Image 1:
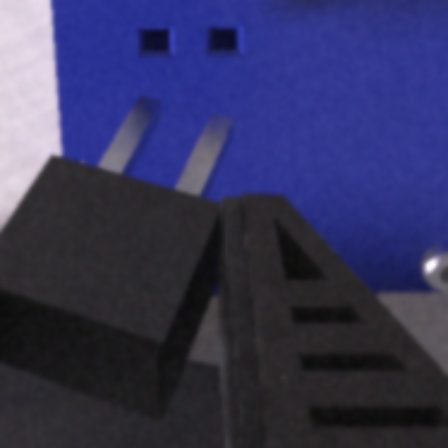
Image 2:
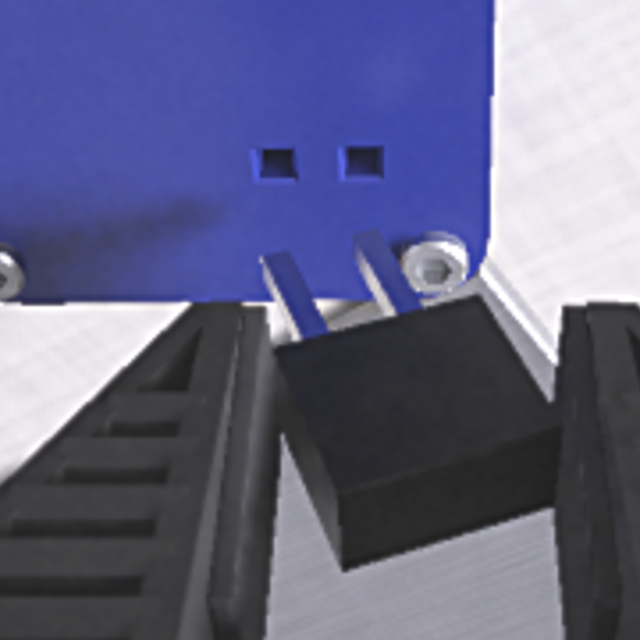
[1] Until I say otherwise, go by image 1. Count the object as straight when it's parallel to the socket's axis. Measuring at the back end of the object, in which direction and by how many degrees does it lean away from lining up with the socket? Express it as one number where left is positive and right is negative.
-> +21°
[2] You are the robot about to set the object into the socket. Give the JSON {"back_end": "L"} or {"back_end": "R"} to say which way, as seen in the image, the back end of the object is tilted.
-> {"back_end": "L"}
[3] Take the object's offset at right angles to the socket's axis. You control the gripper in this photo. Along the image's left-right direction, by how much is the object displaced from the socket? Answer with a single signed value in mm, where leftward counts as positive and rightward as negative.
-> +1 mm
